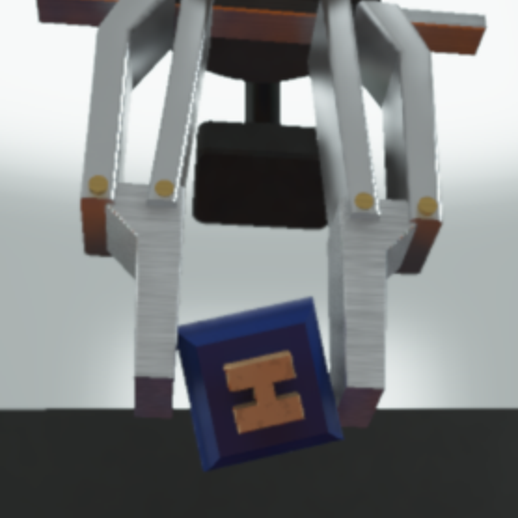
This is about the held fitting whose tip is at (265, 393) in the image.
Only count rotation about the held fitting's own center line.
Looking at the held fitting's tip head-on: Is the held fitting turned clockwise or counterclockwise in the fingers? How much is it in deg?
counterclockwise, 16°
